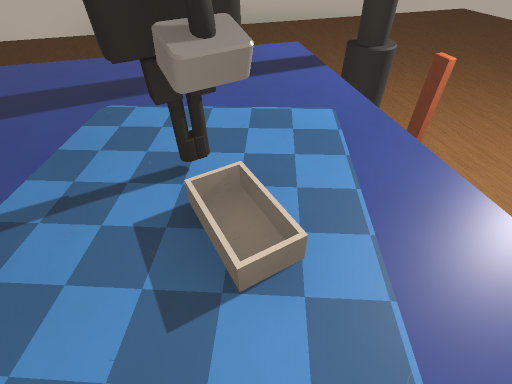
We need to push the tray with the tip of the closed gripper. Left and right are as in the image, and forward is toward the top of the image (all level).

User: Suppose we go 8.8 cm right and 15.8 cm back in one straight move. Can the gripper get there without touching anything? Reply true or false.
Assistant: false
